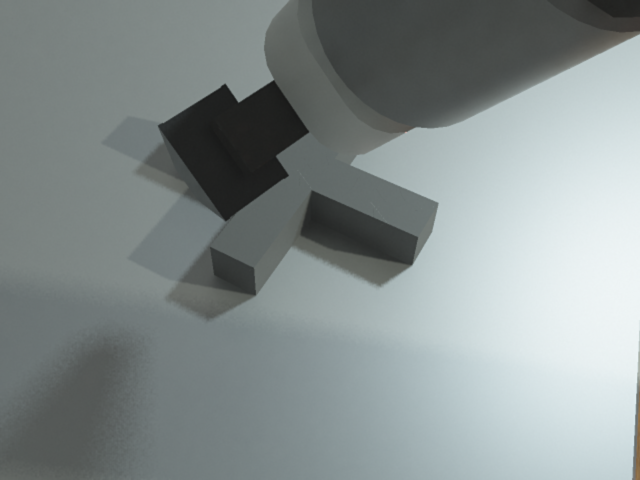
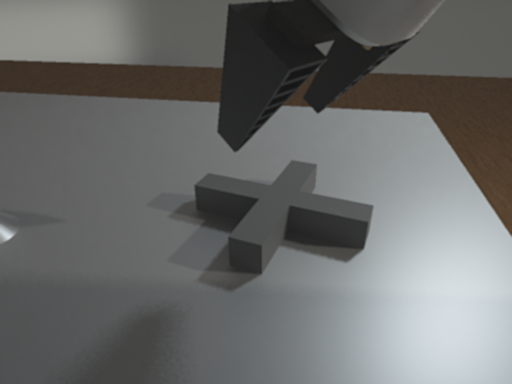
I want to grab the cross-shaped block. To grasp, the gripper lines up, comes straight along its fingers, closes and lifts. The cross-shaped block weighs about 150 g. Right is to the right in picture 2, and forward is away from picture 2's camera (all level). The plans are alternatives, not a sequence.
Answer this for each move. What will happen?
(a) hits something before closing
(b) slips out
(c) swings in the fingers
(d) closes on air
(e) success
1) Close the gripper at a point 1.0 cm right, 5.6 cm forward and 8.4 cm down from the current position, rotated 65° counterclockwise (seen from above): b
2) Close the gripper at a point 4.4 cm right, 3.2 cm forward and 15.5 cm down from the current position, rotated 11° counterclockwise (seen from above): a
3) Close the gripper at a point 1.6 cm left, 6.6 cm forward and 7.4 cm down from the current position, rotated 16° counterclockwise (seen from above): d
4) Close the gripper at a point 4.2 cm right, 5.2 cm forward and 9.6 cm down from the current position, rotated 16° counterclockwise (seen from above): e
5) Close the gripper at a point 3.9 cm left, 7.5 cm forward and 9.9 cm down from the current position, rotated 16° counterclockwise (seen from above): e
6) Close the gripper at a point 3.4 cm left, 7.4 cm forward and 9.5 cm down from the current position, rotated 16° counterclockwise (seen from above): e
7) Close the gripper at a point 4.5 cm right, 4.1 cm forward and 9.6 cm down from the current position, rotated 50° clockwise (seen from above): a
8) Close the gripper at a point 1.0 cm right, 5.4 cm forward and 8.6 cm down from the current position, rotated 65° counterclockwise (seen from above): b
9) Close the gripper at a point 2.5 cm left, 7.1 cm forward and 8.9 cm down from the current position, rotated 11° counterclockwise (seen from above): e
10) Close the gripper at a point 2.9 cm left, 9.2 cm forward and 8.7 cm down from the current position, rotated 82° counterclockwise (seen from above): a
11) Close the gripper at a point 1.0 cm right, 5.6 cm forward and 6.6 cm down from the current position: d
